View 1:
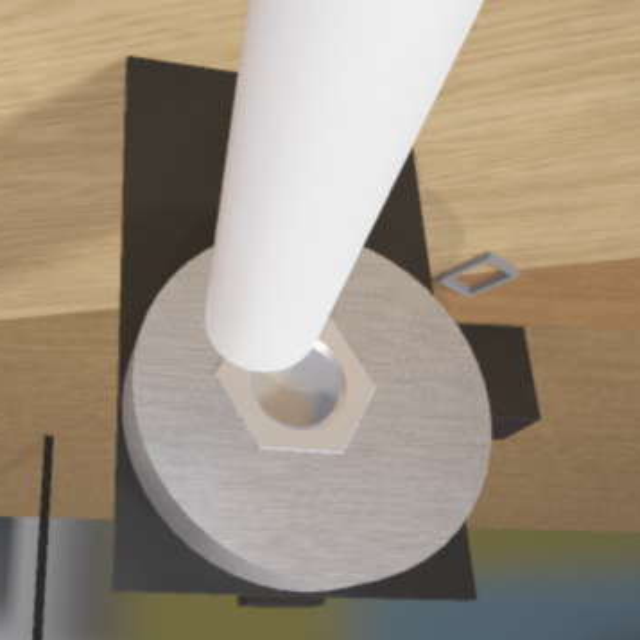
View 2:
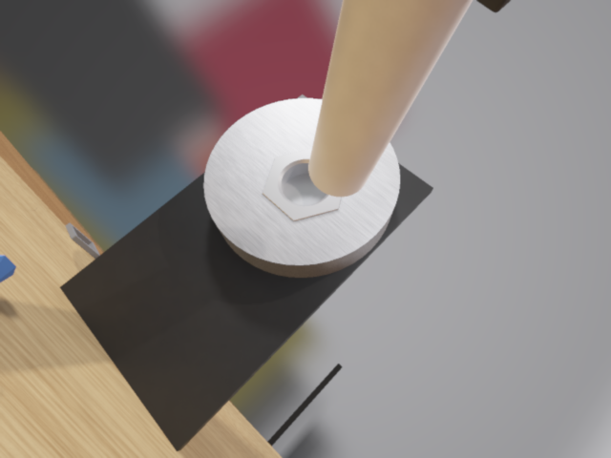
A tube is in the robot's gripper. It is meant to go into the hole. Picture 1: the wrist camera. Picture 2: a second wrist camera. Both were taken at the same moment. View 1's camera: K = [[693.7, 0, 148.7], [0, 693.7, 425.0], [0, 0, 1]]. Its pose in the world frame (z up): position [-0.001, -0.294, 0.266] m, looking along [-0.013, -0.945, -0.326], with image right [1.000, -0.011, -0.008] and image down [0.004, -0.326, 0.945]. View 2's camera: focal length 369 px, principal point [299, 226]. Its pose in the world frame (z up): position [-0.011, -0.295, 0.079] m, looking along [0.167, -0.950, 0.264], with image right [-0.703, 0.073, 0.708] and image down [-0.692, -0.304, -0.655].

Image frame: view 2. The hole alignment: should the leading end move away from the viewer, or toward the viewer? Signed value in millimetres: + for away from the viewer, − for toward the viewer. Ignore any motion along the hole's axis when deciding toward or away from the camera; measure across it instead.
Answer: 19.1

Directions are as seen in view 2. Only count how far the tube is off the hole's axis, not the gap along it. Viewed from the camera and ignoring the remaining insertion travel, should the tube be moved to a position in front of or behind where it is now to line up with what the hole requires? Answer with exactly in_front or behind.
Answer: behind

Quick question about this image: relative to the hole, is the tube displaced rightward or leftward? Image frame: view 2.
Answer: It's displaced rightward.

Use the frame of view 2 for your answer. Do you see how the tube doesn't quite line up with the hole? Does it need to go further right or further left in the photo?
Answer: It needs to go further left.
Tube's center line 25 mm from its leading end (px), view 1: [275, 274]
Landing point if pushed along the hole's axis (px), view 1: [222, 375]
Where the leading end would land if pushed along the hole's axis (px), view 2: [336, 206]

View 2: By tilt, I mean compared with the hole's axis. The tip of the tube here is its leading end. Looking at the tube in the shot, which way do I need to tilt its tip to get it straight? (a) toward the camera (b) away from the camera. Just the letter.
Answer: a

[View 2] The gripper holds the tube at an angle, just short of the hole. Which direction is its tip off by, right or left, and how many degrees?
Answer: Left, 8 degrees

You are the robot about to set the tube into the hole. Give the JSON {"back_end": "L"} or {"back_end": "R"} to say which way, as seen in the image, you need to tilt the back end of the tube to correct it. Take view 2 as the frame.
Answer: {"back_end": "L"}
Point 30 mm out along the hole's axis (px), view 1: [332, 344]
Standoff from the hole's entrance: 43.4 mm
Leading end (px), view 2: [338, 168]
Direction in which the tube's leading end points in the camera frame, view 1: [0.01, 0.33, 0.95]
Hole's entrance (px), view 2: [305, 181]
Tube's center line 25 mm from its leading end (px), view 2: [347, 145]
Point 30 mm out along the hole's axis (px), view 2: [303, 155]
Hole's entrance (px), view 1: [297, 380]
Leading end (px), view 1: [262, 319]
